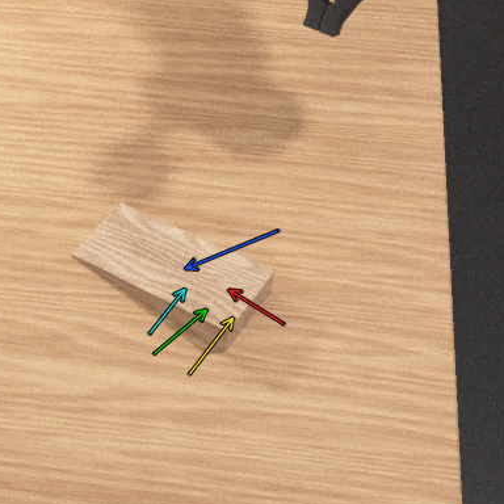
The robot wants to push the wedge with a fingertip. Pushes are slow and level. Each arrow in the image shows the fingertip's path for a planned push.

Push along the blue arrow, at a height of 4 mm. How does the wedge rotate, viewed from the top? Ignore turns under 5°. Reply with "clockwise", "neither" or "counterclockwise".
counterclockwise
